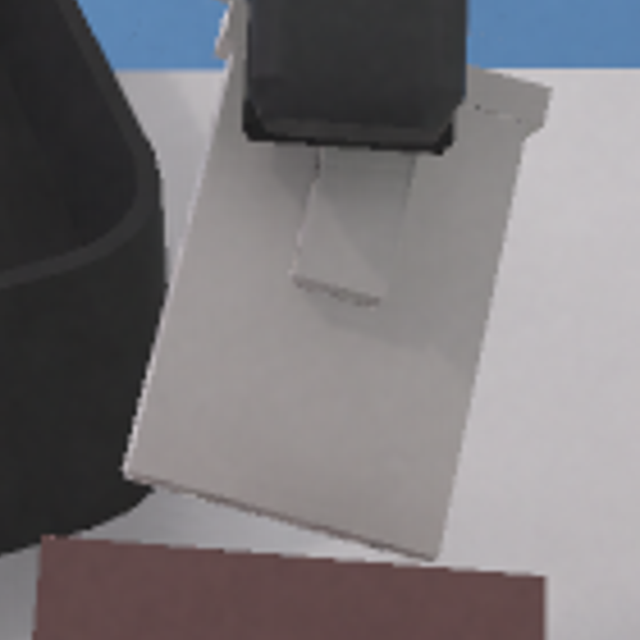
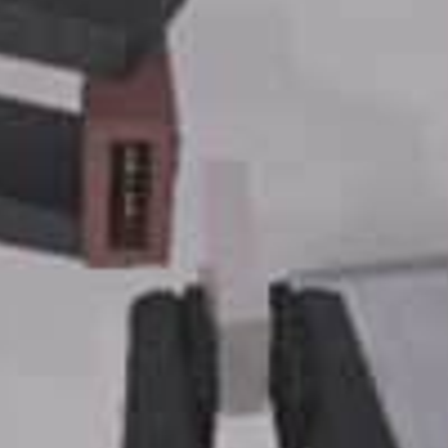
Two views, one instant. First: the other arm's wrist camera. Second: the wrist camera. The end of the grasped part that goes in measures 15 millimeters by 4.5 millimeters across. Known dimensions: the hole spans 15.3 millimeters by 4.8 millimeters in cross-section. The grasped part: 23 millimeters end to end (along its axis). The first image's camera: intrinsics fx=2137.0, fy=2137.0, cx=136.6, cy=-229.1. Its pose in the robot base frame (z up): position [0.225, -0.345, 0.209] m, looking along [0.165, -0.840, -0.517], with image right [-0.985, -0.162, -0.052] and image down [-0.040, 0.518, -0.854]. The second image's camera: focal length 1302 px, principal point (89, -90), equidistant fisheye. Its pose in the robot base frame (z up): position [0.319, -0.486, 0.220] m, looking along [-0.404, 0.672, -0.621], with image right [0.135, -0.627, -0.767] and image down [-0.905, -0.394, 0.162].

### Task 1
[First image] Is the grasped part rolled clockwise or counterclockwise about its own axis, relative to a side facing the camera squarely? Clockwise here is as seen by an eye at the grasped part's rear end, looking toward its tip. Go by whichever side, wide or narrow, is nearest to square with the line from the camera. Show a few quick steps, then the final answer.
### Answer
Across its tip, its midline runs from (123, 477) to (427, 563)
Square to the camera, that would run from (123, 477) to (430, 563)
So it's rolled about 7° counterclockwise
Answer: Counterclockwise

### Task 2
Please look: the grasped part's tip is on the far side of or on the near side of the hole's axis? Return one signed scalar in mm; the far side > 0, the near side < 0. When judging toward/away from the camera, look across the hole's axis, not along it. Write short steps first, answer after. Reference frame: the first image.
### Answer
The first image: tip at (275, 520), hole at (287, 554)
The second image: tip at (223, 202), hole at (130, 197)
Let g be the gap along the axis, d the offset away from the first image's camera, and s the offset to the right in the first image
s ≈ -0.6 mm
In the first image it looks 1.5 mm out along the axis: 1.0 g = 1.5
In the second image it looks 10.4 mm across the axis (right is positive): 0.99 d - 0.13 s = 10.4
Solving: g = 1.5 mm, d = 10.4 mm
Answer: 10.4

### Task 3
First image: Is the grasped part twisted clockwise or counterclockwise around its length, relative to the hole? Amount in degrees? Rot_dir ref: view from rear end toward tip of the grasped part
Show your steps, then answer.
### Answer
Across its tip, its midline runs from (123, 477) to (427, 563)
Matched to the hole, that would run from (122, 477) to (430, 563)
So it's rolled about 5° counterclockwise
Answer: Counterclockwise, 5°

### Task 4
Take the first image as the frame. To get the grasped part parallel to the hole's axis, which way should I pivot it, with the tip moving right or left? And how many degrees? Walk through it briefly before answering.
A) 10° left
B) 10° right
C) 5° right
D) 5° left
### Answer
Tip at (275, 520)
10 mm back along its center line: (323, 311)
If it were straight, that would be at (286, 304)
The difference has a component of 37.6 px right
At about 20.47 px/mm, that's 37.6 / 20.47 = 1.8 mm
Its rear end leans asin(1.8 / 10) = 10° that way, so its tip points left
Answer: B

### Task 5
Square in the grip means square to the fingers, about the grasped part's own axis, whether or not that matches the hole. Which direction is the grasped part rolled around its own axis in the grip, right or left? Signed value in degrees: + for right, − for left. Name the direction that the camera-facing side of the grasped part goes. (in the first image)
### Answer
5
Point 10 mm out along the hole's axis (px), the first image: (299, 315)
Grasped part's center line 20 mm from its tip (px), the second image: (240, 344)
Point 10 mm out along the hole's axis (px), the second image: (133, 251)
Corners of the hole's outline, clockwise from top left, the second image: (109, 140), (154, 140), (149, 250), (106, 250)
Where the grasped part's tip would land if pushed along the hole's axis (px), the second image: (222, 195)
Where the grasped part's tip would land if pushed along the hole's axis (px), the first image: (273, 553)

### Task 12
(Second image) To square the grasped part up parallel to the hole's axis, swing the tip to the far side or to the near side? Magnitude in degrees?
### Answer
Far side, 11°

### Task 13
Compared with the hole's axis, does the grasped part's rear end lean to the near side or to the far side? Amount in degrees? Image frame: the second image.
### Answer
Far side, 11°

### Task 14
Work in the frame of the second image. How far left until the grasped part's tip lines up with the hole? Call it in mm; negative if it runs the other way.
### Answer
10.3

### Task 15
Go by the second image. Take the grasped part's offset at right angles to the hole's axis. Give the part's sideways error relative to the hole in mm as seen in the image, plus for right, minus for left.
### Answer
+10.3 mm
